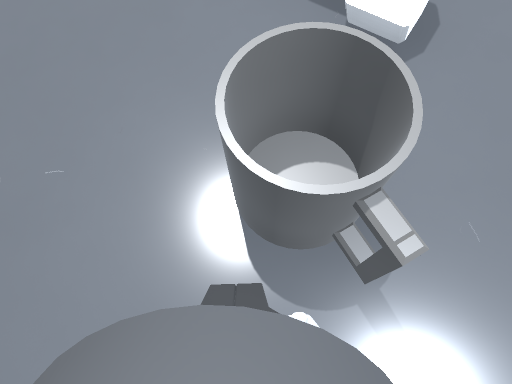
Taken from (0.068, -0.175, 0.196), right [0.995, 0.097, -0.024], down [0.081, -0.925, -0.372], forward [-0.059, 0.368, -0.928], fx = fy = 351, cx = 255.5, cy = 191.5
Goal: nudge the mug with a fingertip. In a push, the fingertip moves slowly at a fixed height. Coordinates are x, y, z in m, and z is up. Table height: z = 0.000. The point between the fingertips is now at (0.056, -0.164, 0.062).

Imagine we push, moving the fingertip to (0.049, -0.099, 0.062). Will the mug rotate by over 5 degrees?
Yes.
